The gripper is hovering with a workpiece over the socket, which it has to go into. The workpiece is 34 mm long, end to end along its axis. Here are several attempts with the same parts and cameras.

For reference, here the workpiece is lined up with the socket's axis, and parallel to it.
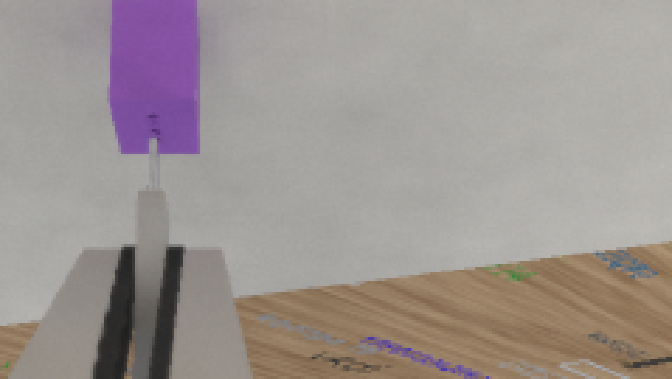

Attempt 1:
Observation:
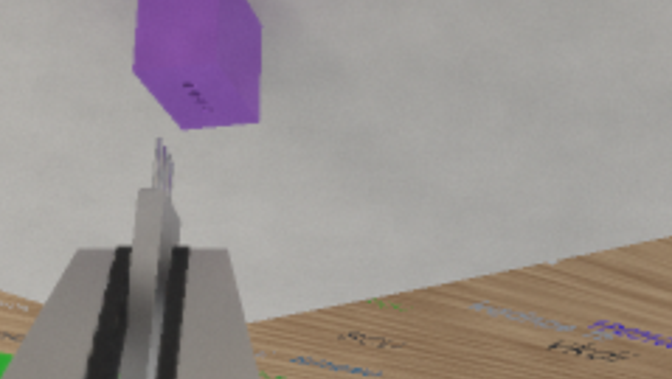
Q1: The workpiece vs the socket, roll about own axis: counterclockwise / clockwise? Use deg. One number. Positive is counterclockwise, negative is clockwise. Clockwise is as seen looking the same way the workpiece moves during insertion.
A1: -8.7
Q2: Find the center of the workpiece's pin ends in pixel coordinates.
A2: (165, 150)
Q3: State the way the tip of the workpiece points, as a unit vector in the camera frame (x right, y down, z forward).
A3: [0.07, -0.94, 0.33]

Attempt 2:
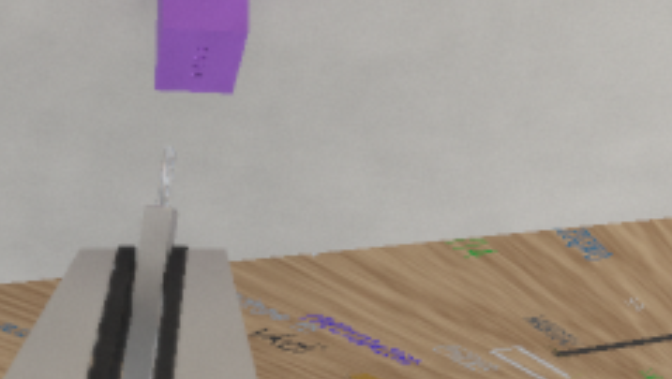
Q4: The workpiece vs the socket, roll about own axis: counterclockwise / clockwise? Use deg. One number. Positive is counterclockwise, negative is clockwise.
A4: 6.6
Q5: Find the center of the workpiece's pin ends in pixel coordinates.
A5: (170, 148)
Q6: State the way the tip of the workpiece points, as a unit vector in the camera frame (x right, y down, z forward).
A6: [0.13, -0.99, 0.00]
